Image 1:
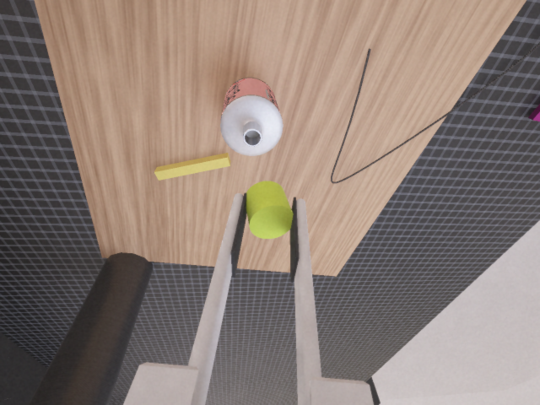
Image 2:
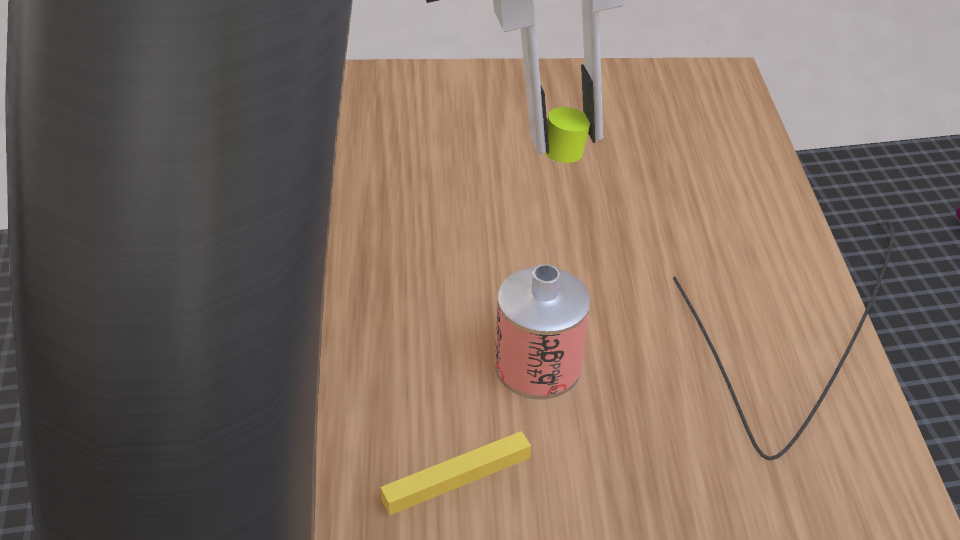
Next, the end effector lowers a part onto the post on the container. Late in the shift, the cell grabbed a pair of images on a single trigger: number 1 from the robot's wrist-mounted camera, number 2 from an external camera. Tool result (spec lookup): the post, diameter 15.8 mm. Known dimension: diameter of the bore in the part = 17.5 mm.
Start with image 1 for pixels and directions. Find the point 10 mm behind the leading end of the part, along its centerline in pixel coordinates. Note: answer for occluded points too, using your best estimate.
[268, 209]
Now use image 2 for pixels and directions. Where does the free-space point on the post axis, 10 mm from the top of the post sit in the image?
[547, 260]
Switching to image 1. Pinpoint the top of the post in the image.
[252, 138]
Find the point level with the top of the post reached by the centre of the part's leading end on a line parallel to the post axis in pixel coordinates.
[257, 133]
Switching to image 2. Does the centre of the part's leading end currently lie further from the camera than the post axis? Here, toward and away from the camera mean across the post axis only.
yes
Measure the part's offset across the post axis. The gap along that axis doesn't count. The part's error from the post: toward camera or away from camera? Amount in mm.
Away from camera, 5.5 mm.
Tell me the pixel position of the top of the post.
[546, 273]
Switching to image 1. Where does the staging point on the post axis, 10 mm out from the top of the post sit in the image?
[253, 143]
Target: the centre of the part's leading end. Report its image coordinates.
[264, 197]
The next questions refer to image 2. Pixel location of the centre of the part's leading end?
[562, 150]
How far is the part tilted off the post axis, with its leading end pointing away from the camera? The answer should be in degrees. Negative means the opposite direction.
-2
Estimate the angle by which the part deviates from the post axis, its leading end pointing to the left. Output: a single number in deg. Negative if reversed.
6
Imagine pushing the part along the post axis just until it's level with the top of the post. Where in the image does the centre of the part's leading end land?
[551, 267]
